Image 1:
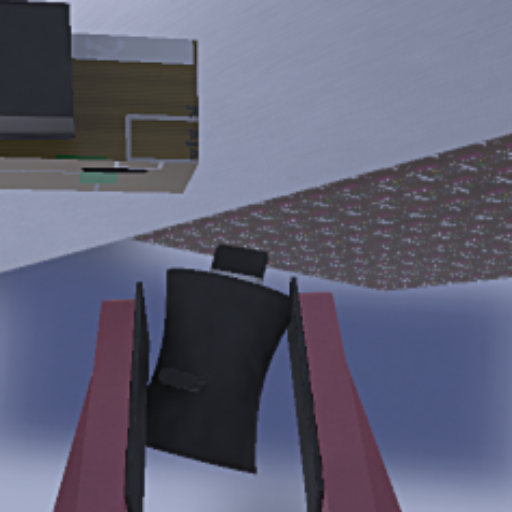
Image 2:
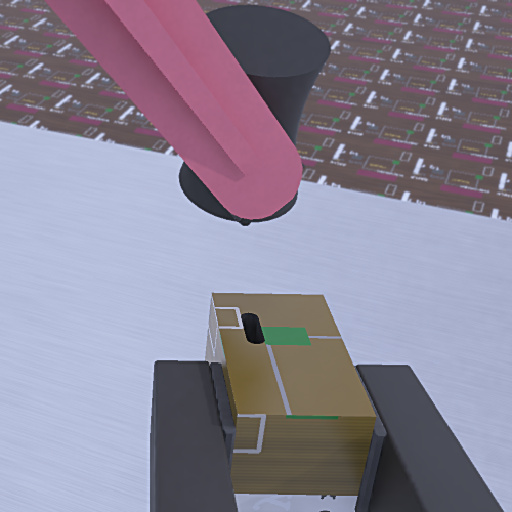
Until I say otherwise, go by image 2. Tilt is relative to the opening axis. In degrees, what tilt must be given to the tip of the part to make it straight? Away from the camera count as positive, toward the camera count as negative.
-16°
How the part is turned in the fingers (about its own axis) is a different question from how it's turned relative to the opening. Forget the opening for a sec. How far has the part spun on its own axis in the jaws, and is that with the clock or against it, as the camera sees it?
22 degrees against the clock
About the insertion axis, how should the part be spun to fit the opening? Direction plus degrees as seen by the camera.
CW 32°
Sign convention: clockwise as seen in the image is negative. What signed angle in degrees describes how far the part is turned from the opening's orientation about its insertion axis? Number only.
32
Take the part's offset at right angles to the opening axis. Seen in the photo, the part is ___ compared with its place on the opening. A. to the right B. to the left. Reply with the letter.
B
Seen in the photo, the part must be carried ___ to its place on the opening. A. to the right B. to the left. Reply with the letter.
A
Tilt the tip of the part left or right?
Right
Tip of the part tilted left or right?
Left
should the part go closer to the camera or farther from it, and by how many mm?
closer to the camera, 18.7 mm
